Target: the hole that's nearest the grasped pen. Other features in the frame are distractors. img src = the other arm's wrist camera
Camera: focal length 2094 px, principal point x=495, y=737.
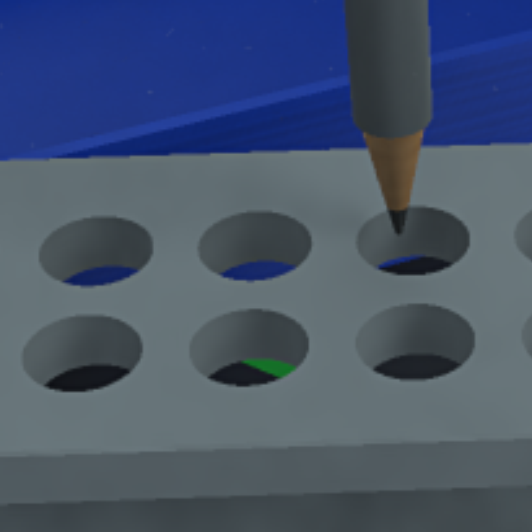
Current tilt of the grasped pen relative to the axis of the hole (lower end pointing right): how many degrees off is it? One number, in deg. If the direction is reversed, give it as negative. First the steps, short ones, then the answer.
Lower end at x=399, y=232
20 mm back along its center line: x=390, y=82
If it were straight, that would be at x=390, y=82
The difference has a component of 0.3 px left
At about 9.04 px/mm, that's 0.3 / 9.04 = 0.0 mm
Its top leans asin(0.0 / 20) = 0° that way
Answer: 0
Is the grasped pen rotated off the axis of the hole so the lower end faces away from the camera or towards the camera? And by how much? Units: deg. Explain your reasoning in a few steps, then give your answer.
If it were straight, the grasped pen would be seen about 54° from end-on
It's seen about 54° from end-on
Its top leans 54 - 54 = 0°
Answer: 0°
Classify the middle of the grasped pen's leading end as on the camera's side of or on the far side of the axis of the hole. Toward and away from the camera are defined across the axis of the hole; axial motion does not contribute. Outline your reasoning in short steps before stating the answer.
Lower end at x=399, y=232, hole at x=413, y=240
Gap along the axis ≈ 0.2 mm
Pushed straight in, it lands at x=399, y=233
Its miss has a component of 7.7 px away from the camera
Scale that way ≈ 5.15 px/mm
Offset = 7.7 / 5.15 = 1.5 mm
Answer: far side
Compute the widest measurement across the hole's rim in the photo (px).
113 px
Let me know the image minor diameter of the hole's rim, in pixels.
69 px
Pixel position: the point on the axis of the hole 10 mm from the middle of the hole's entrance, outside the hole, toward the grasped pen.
x=409, y=167
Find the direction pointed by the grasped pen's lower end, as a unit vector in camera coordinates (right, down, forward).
[0.01, 0.65, 0.76]
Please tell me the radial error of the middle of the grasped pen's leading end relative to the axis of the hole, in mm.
2.2 mm
